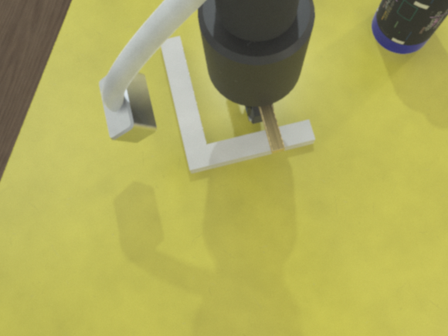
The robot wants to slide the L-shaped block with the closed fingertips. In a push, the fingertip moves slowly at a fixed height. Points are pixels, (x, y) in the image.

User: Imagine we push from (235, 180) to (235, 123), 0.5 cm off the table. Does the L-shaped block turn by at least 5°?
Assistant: Yes
